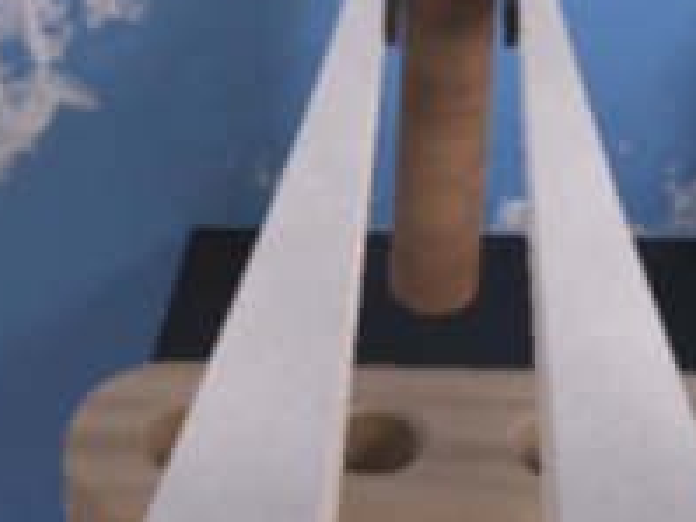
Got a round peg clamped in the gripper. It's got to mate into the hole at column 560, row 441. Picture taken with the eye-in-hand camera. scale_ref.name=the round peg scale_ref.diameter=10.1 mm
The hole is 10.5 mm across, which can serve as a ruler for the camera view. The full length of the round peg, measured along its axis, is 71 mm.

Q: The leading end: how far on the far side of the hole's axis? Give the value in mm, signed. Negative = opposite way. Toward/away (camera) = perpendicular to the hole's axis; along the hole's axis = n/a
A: +9

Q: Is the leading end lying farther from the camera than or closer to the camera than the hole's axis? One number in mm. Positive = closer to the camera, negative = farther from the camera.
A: -9

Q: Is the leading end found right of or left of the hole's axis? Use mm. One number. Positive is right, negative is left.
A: -15

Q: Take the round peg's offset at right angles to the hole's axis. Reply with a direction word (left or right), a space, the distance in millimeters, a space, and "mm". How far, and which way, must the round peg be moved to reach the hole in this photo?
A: right 15 mm

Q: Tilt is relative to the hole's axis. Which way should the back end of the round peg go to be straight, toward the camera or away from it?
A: Away from the camera, by 5°.

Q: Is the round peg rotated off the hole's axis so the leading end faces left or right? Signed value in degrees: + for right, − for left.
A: -2

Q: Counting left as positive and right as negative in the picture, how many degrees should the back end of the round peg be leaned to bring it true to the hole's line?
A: 2°

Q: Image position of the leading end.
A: (432, 291)

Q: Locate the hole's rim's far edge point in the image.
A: (560, 410)

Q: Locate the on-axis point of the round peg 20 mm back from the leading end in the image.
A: (441, 143)

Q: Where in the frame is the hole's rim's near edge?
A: (561, 473)

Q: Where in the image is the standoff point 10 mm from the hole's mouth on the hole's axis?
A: (564, 363)

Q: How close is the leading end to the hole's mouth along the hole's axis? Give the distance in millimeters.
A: 12 mm

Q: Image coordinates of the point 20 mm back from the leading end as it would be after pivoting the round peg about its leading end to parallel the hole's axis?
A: (435, 134)

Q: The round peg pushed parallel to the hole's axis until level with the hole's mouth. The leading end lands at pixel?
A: (430, 382)

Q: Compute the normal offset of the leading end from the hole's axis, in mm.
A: 18
